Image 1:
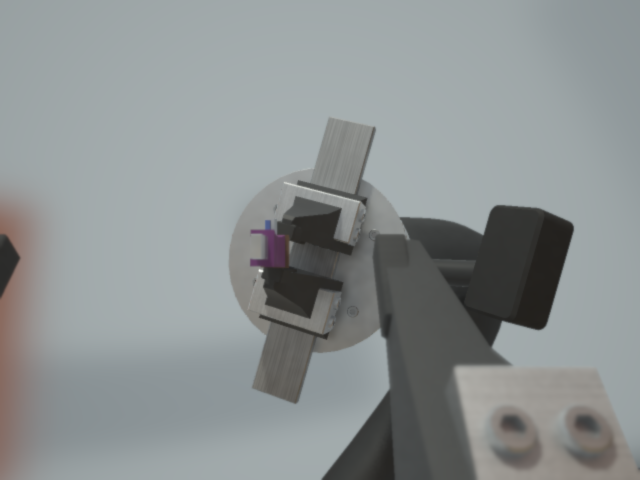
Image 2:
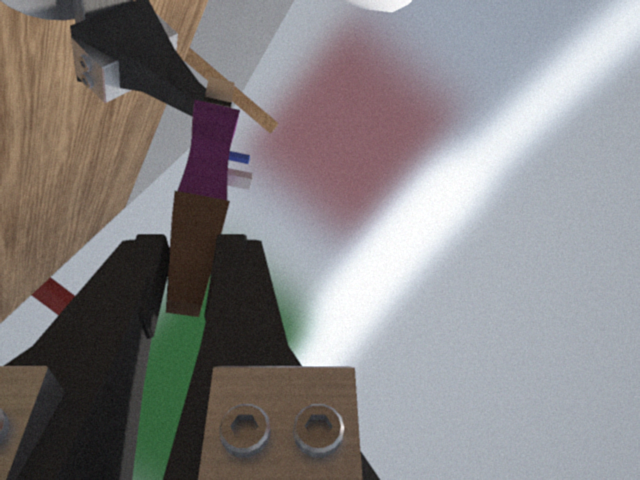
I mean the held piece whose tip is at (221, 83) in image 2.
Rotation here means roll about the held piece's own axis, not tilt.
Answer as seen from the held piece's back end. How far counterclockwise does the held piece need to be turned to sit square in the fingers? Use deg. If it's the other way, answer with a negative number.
16
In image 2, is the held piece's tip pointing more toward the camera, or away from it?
Away
